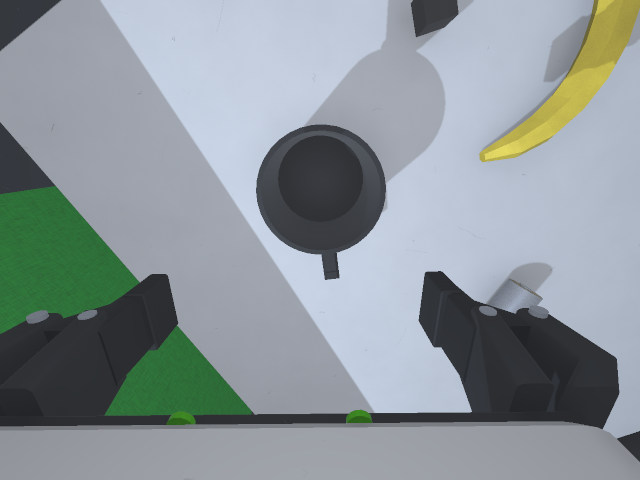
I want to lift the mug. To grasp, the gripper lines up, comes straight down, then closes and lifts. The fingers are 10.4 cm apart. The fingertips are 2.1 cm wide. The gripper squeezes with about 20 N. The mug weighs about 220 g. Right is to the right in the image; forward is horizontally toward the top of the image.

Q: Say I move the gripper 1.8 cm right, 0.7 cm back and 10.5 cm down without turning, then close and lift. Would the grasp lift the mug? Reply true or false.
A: true
